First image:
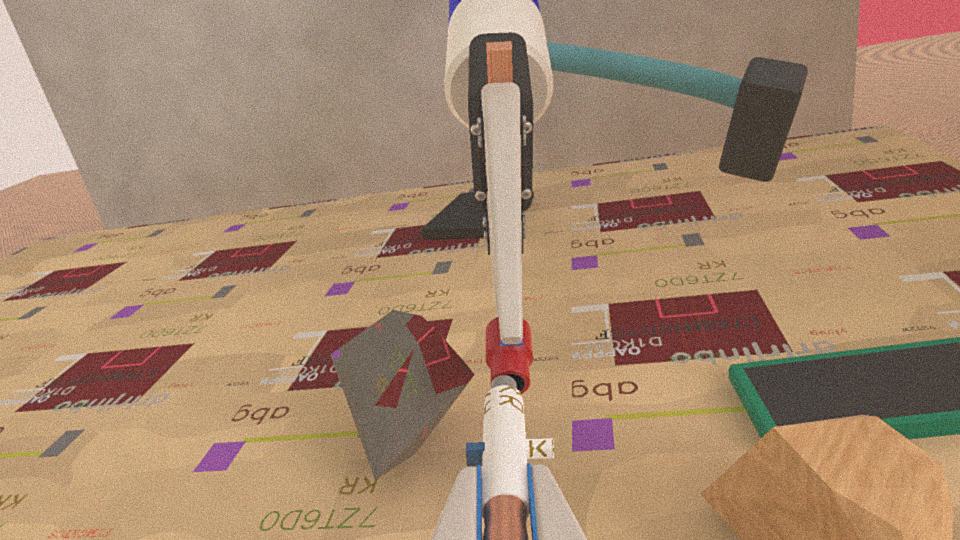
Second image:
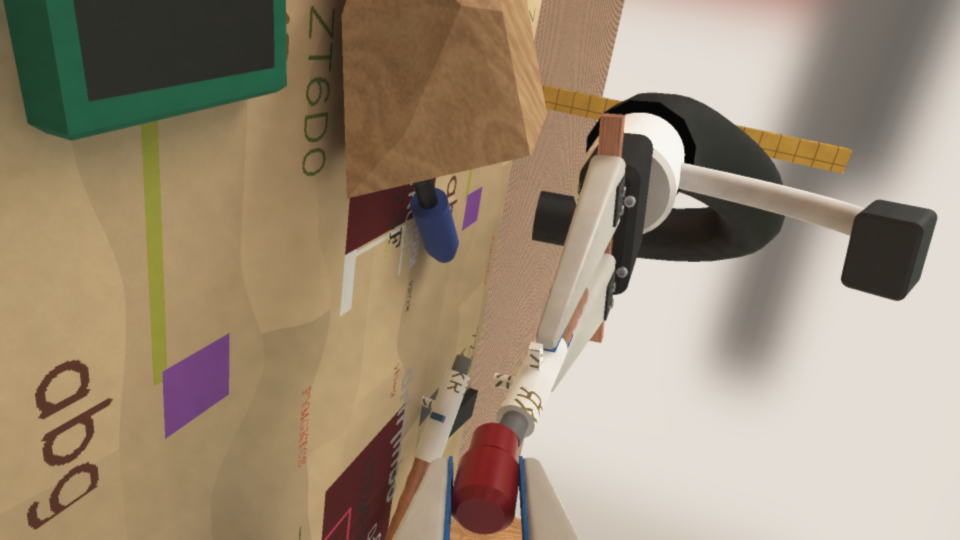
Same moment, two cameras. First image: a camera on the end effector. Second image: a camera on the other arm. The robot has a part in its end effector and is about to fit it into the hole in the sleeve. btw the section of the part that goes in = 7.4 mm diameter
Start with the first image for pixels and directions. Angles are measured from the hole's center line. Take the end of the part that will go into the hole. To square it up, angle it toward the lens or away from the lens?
Toward the lens

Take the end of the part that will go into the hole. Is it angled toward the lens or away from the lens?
Away from the lens

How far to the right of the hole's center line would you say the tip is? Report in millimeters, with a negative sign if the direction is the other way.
-2.0

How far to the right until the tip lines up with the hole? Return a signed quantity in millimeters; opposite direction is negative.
2.0

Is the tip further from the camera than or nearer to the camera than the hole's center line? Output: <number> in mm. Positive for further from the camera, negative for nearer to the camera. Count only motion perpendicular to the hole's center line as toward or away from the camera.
-2.7

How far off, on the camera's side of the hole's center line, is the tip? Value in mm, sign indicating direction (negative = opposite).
2.7
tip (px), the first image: [503, 385]
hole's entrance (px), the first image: [510, 384]
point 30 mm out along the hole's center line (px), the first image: [514, 470]
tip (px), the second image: [506, 439]
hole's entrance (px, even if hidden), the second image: [495, 440]
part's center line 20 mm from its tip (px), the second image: [527, 395]
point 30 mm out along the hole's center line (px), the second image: [508, 371]
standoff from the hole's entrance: 2.8 mm
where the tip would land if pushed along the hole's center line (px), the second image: [505, 447]
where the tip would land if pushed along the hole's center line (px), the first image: [503, 378]

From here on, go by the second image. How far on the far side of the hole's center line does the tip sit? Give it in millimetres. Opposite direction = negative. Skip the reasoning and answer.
1.7

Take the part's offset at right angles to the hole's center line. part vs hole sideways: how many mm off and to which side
2.9 mm, right

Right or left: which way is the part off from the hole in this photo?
It's off to the right.
